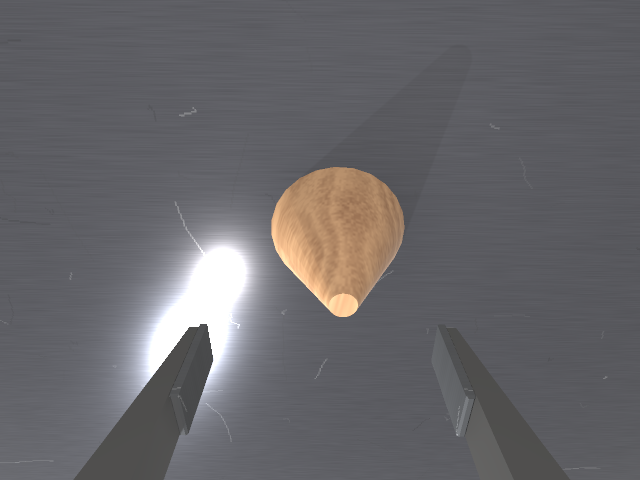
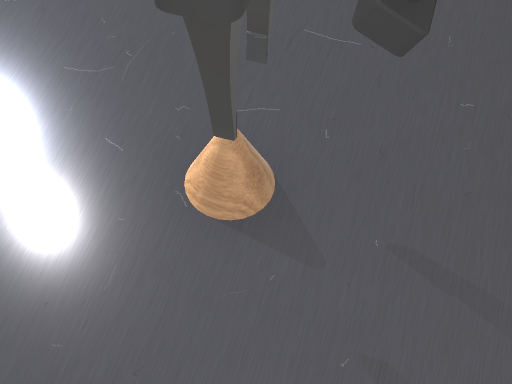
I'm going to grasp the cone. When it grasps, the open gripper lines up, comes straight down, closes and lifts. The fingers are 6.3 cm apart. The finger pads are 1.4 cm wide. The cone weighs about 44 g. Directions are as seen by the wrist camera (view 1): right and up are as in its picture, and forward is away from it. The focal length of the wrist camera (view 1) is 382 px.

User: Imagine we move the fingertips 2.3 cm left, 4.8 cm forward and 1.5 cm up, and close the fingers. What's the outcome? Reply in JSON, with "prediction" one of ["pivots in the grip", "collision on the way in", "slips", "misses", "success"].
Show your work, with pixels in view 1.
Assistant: Open fingertips: [188, 274] and [342, 274]
Their height above the table: 3.5 cm
Way in: a finger hits the cone at [346, 315].
Answer: {"prediction": "collision on the way in"}
